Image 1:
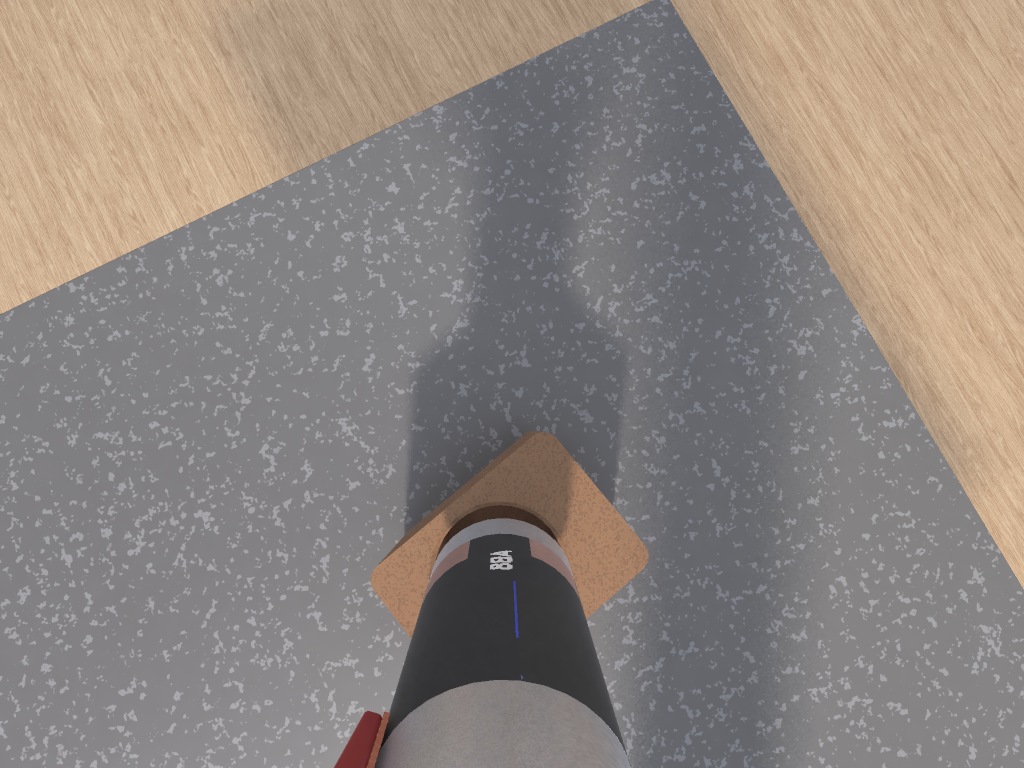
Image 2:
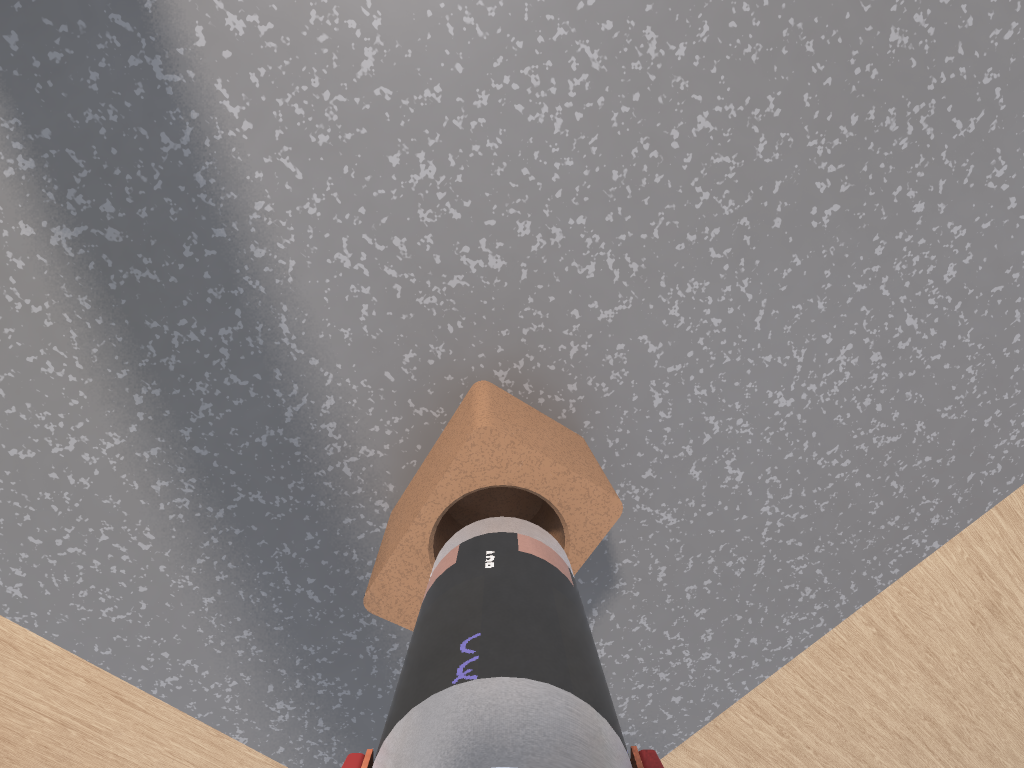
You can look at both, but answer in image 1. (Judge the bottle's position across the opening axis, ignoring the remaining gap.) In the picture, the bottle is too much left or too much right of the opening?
Too much right

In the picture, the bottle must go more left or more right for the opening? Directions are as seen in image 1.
More left

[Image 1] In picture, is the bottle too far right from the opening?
Yes

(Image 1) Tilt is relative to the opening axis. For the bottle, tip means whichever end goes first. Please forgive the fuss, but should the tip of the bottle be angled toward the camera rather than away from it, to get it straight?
No

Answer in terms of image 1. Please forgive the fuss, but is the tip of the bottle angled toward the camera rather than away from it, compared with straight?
Yes

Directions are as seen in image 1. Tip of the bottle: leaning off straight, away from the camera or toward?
Toward

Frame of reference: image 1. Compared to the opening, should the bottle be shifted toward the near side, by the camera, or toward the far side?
Toward the far side, 1.8 mm.

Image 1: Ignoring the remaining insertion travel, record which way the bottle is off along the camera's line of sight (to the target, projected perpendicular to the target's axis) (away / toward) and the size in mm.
Toward, 1.8 mm

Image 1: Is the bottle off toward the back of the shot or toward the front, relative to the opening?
Toward the front
